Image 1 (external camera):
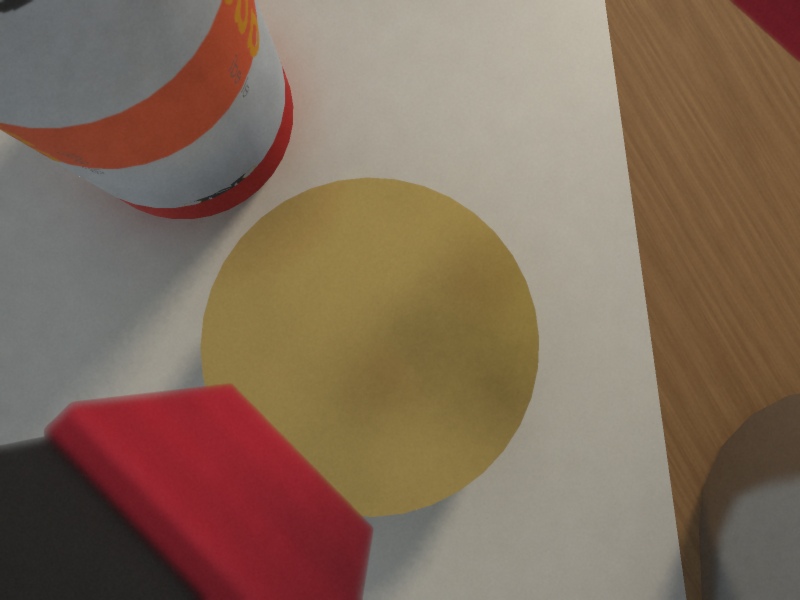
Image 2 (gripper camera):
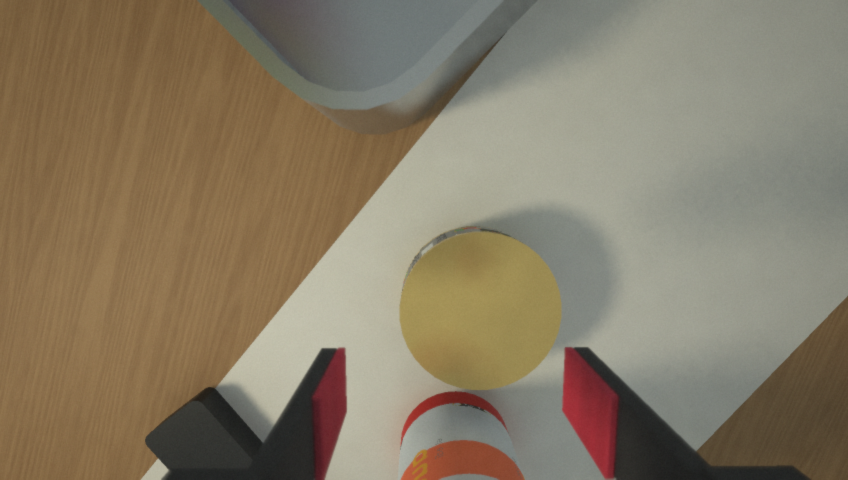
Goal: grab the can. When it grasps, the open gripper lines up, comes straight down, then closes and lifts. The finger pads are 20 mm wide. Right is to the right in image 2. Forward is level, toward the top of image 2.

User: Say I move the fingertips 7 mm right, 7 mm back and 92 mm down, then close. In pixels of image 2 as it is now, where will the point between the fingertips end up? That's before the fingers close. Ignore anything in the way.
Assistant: [455, 312]

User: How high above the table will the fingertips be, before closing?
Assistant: 39 mm

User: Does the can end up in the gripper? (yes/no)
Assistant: no
